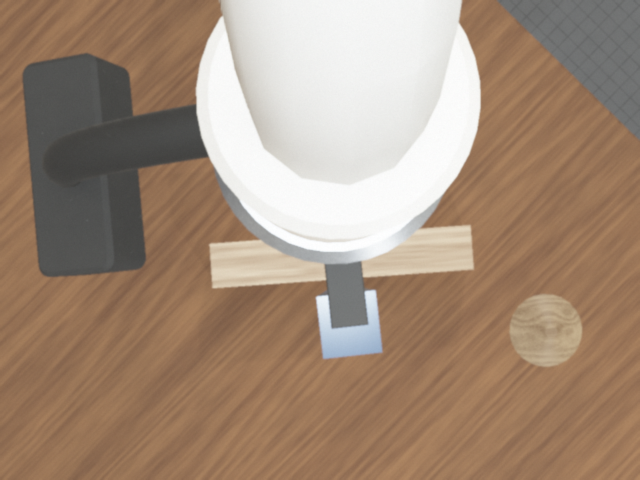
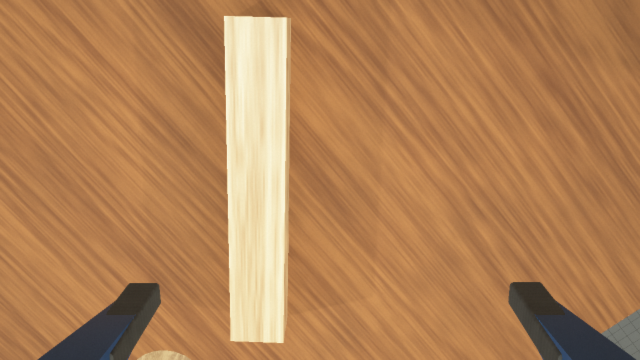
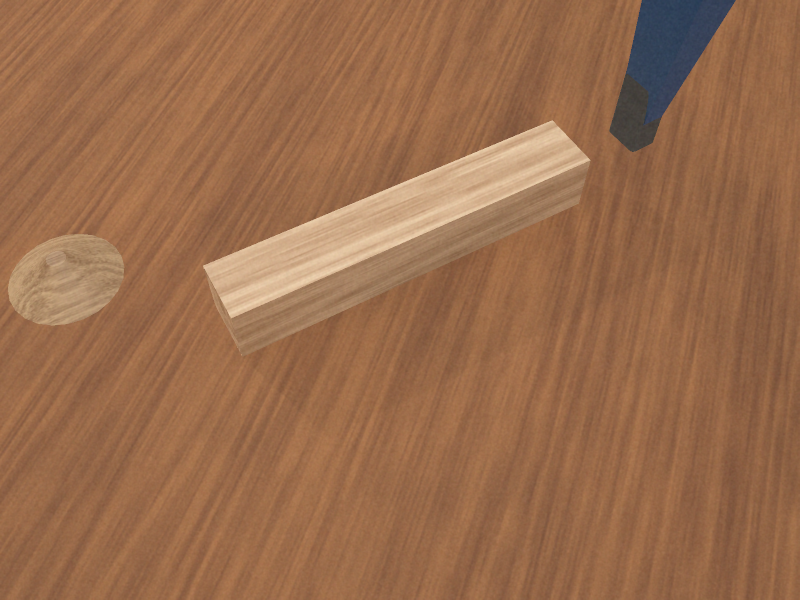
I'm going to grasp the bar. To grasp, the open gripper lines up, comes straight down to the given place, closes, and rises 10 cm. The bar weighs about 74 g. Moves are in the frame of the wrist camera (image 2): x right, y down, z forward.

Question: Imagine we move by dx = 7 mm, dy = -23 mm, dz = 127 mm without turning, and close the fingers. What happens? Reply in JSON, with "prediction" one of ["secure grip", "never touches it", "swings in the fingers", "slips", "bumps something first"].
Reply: {"prediction": "bumps something first"}

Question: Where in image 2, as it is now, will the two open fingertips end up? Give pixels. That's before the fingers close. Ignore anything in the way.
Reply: [245, 197] and [437, 196]

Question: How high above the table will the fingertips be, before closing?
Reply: 11 mm

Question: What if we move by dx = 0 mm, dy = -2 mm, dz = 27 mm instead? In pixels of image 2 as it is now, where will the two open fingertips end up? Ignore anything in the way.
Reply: [184, 271] and [480, 270]

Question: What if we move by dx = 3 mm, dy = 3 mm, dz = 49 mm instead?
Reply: [207, 273] and [472, 273]

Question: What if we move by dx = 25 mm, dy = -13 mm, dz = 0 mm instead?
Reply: [248, 248] and [597, 247]

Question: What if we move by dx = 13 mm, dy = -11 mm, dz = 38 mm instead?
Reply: [228, 239] and [508, 238]

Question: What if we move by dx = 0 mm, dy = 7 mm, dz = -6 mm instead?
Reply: [154, 322] and [516, 322]

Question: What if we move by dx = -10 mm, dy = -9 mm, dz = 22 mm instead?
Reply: [149, 252] and [453, 251]

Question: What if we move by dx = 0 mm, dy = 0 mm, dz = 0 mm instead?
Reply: [161, 293] and [509, 292]
